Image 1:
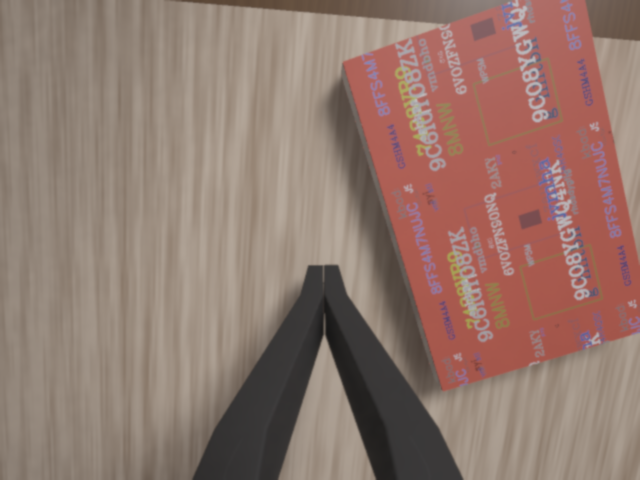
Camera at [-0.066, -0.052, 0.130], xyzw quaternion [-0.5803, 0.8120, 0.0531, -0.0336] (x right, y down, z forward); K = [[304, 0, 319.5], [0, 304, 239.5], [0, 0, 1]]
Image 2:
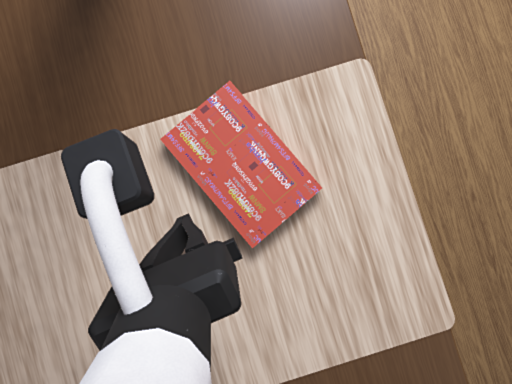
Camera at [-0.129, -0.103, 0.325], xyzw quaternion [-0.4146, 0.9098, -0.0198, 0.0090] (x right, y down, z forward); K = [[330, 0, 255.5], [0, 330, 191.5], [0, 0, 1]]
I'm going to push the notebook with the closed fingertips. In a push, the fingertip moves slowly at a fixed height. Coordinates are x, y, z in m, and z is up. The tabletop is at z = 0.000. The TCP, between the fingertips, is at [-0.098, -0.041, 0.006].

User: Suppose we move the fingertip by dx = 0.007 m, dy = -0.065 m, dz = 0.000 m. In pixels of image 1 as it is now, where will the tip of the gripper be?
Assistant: [471, 217]

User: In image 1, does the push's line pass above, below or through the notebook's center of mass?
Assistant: Through it

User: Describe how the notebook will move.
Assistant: It slides along with almost no turn.

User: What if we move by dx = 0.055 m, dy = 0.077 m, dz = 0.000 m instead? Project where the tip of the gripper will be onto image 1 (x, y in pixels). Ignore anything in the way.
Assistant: [102, 219]

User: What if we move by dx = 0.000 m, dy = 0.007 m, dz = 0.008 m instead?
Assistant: [306, 295]
